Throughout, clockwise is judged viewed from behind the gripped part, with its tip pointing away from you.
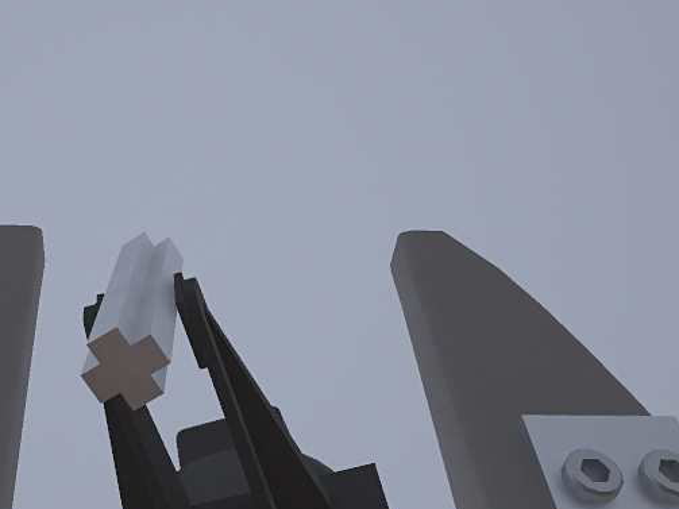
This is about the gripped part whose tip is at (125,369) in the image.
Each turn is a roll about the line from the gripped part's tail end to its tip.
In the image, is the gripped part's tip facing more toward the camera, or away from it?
toward

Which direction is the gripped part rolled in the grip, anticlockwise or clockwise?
clockwise
